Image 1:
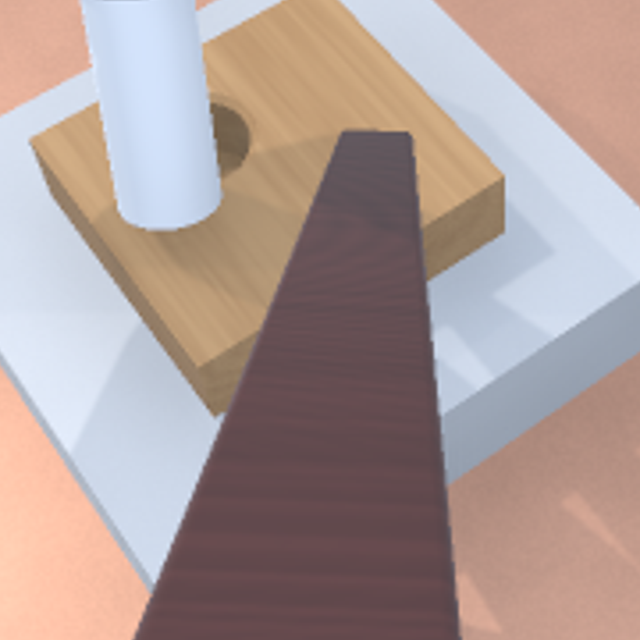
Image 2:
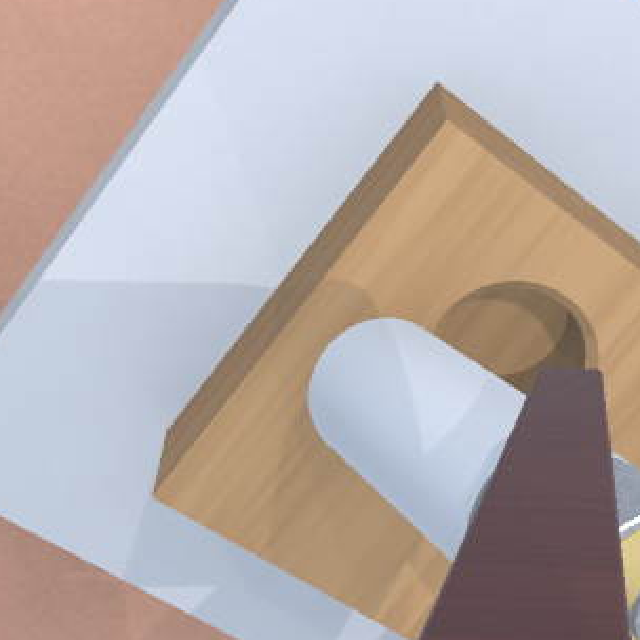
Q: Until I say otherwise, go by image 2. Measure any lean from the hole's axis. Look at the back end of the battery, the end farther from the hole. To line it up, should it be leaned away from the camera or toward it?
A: Away
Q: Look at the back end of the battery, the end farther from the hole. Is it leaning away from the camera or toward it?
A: Toward it
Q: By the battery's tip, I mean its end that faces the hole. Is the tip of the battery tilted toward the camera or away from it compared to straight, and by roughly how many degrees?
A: Away from the camera, 3°
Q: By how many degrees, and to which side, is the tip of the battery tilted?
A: 21° to the left
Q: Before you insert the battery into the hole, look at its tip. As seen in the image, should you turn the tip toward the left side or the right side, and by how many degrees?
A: The right side, 21 degrees
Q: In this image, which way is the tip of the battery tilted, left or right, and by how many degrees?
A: Left, 21 degrees
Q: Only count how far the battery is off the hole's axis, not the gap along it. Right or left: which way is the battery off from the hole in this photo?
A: It's off to the left.
